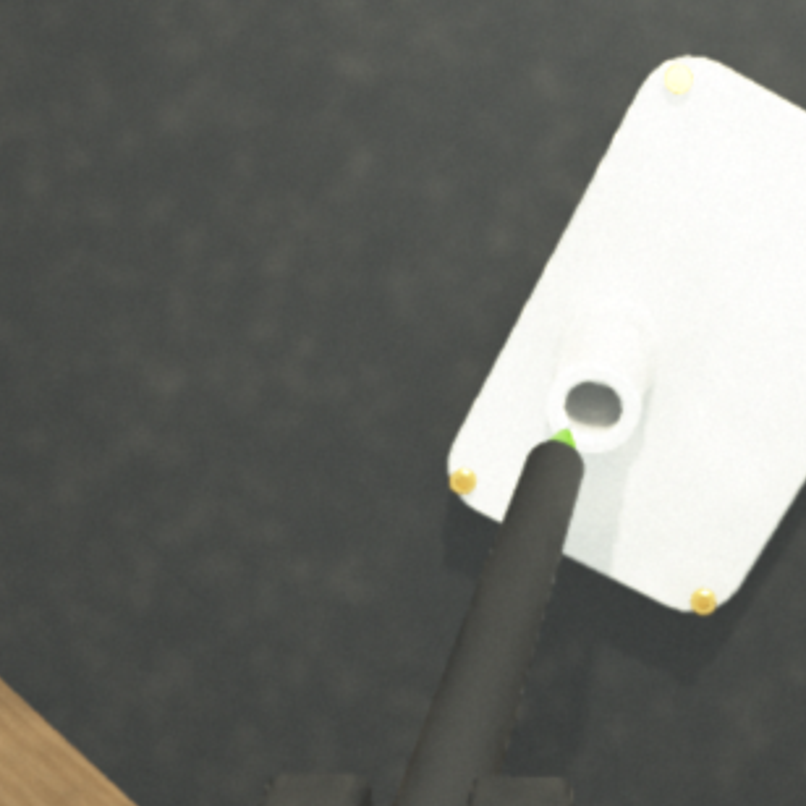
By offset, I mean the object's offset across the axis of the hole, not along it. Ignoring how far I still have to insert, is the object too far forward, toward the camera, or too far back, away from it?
It's too far forward.
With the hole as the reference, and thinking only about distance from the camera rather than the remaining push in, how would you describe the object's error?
Closer to the camera than the target
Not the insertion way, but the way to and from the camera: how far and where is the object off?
2 mm too close to the camera
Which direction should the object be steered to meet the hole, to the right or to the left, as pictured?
It should be steered to the right.
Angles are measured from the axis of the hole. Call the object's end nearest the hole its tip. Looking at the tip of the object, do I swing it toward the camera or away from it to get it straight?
Away
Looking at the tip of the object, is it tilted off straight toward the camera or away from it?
Toward
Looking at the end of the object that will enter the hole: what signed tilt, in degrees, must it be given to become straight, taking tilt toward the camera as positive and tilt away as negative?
-5°
